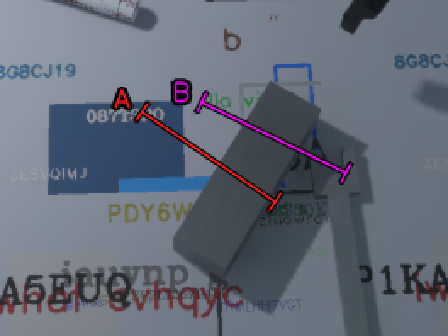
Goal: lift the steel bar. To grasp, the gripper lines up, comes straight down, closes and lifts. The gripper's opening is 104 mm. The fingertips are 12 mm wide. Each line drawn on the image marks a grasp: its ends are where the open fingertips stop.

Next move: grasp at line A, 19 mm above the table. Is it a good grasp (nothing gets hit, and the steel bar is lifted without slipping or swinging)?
Yes.
